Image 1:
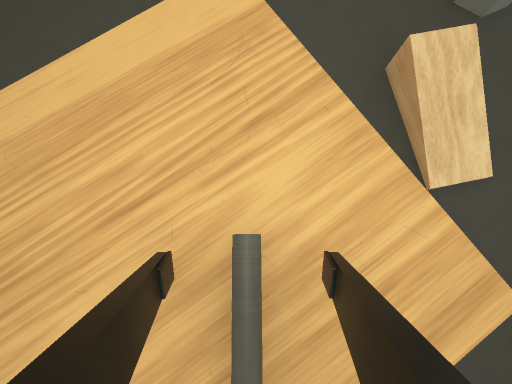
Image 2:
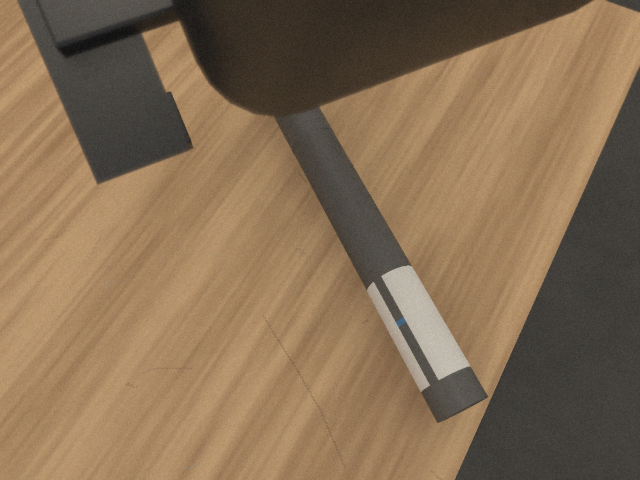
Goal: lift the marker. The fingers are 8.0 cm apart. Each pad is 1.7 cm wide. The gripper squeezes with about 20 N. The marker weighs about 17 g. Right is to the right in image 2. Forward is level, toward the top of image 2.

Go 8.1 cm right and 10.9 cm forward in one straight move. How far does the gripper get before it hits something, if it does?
About 3.6 cm
